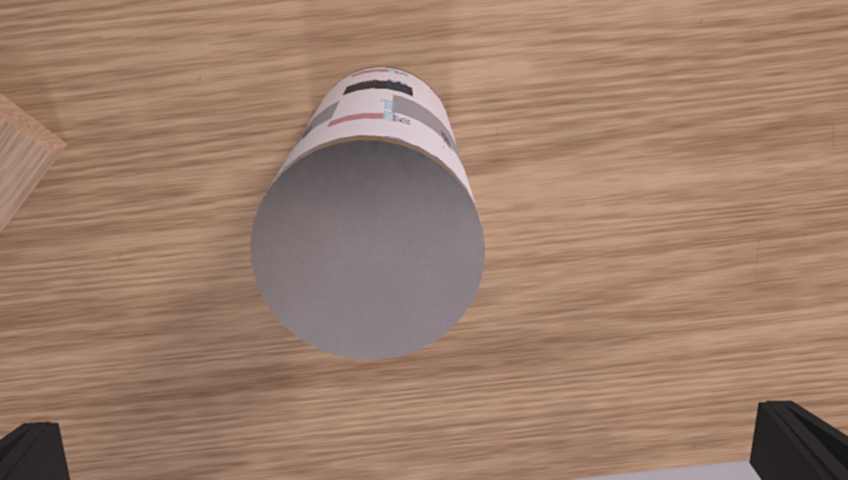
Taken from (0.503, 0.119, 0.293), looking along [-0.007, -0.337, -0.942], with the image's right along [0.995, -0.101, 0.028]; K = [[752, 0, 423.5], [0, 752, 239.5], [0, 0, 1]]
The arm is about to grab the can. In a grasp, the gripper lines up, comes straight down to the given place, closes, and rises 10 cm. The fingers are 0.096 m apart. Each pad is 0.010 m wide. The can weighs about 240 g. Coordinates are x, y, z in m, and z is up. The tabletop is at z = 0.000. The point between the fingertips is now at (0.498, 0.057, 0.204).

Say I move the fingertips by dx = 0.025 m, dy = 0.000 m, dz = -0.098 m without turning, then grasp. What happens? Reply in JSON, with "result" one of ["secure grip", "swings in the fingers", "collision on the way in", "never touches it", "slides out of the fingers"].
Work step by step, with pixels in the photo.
Open fingertips: (318, 217) and (682, 208)
Their height above the table: 0.105 m
Way in: a finger hits the can at (301, 236).
Answer: {"result": "collision on the way in"}

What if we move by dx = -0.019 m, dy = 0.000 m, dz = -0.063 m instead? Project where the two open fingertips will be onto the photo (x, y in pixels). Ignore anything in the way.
(98, 288) and (538, 277)

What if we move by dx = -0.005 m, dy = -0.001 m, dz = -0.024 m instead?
(96, 374) and (659, 358)

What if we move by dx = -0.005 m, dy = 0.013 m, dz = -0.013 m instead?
(44, 333) and (684, 316)
